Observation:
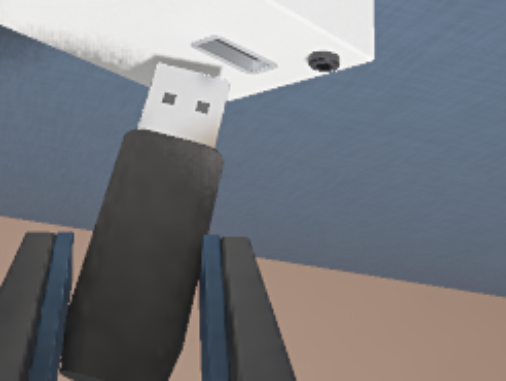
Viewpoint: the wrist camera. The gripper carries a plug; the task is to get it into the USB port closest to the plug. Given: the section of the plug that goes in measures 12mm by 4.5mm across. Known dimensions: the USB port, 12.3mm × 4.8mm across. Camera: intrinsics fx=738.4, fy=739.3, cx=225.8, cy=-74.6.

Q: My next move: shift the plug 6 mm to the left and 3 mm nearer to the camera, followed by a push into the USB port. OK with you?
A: No. That move goes the wrong way. Tilt the plug's back end 7° to the right and 7° further from the camera, pivoting on its tip. Turn it 38° clockwise, as seen from its back end. Move the plug 6 mm to the right and 3 mm nearer to the camera. Then push it straight in.
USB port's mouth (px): (234, 55)
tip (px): (193, 77)
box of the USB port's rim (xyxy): [196, 37, 272, 72]
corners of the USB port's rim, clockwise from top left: (196, 45), (217, 37), (272, 65), (250, 72)
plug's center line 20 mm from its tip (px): (160, 199)
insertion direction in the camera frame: [0.09, -0.83, 0.55]
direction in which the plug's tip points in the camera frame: [0.21, -0.73, 0.65]
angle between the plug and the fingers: 30°
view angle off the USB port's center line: 66°
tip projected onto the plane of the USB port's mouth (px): (195, 59)
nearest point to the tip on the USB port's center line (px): (233, 74)
